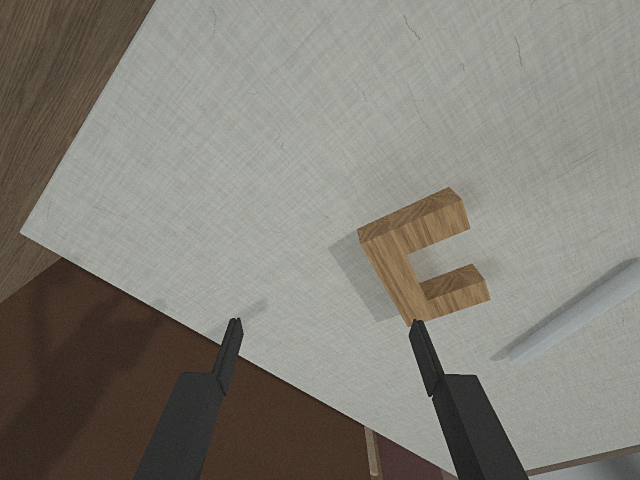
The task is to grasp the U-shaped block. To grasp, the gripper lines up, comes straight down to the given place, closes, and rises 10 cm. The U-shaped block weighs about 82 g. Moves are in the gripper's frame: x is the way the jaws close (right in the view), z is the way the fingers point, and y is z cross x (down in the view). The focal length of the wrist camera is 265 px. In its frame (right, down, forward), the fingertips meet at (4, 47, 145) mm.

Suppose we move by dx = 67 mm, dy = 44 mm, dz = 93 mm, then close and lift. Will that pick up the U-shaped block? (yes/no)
no
